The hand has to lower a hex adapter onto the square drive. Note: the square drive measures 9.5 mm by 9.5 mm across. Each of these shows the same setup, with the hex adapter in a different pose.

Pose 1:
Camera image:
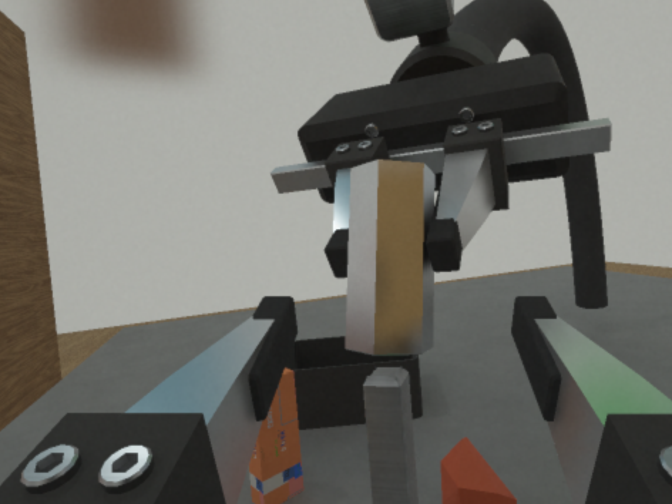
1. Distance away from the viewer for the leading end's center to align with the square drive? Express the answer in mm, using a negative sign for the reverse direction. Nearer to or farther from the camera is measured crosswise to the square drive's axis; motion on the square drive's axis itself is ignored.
0
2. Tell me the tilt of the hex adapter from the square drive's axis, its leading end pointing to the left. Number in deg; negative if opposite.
6

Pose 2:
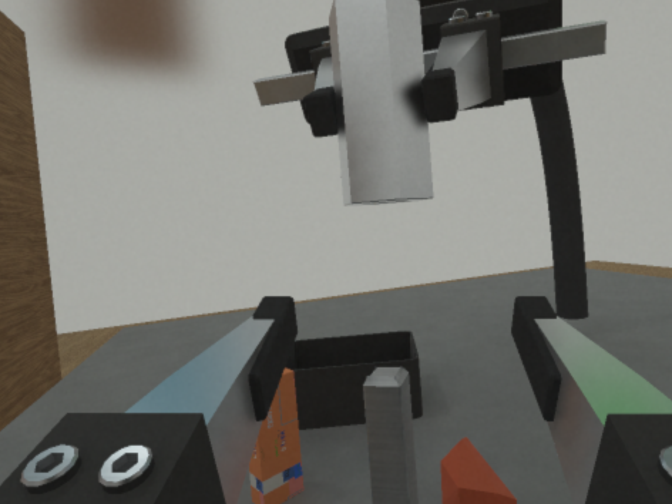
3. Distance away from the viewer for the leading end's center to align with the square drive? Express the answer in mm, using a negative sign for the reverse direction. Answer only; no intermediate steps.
2
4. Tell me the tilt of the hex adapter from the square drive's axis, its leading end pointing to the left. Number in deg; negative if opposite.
0

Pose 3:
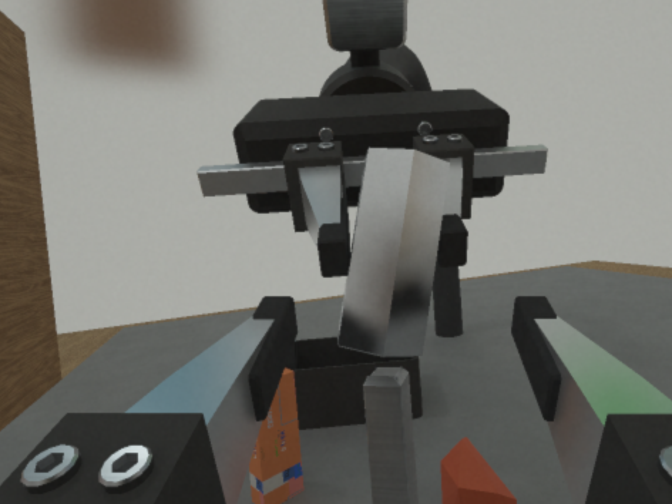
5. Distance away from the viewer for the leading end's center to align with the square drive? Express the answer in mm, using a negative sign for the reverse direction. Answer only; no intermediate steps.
4
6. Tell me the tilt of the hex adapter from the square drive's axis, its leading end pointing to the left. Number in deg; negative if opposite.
13

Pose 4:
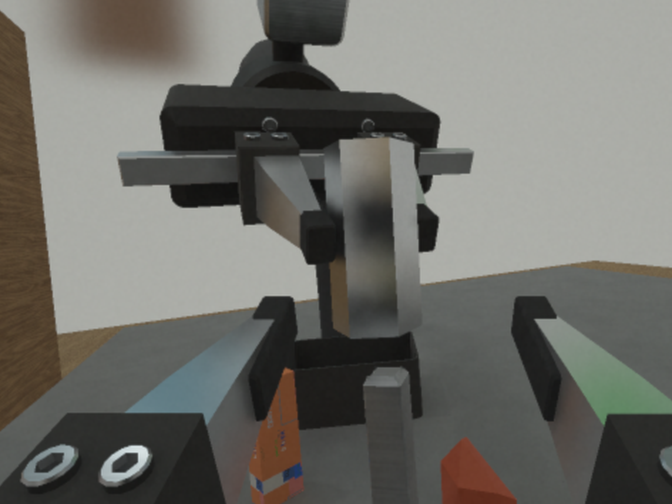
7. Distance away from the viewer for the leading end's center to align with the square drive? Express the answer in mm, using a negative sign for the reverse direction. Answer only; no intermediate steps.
-1
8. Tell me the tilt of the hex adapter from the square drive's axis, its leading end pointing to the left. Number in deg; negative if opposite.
2

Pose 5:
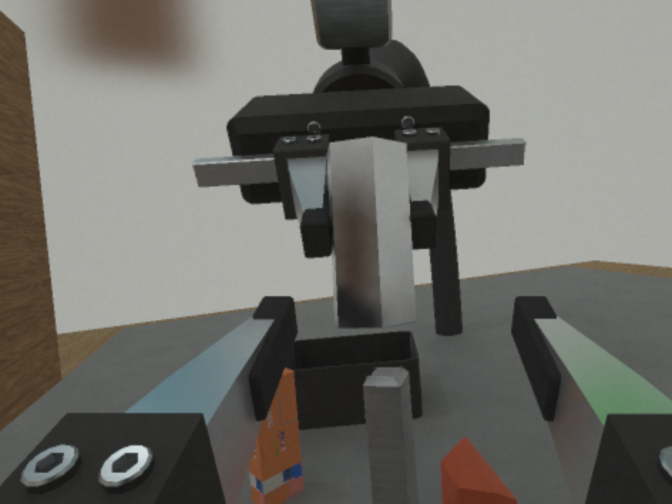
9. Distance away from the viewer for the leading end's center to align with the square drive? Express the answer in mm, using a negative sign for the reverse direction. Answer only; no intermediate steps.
-4
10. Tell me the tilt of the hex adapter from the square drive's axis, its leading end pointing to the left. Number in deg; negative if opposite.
1

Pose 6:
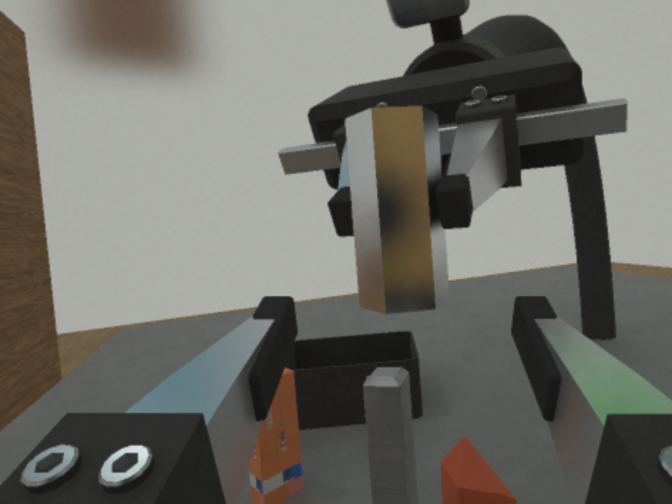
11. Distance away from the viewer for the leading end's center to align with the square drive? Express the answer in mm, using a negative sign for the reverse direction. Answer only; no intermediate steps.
1
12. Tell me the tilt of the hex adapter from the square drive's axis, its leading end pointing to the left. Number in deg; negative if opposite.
0

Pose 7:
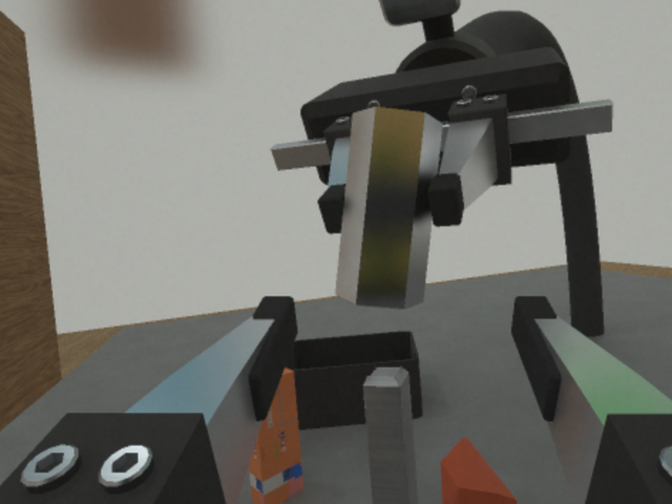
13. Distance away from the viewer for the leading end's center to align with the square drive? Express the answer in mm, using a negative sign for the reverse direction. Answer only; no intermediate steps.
-2
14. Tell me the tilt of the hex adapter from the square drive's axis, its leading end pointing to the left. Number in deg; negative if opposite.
10

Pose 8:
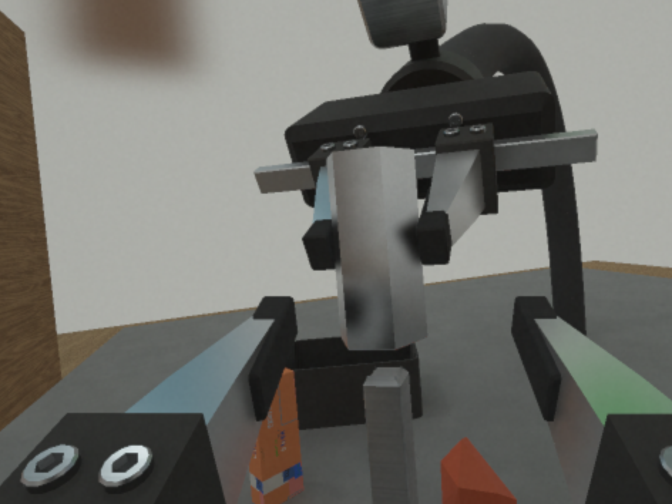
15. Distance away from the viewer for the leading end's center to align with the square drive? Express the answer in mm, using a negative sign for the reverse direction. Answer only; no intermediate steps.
0
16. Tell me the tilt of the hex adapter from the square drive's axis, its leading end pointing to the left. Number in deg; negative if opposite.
0
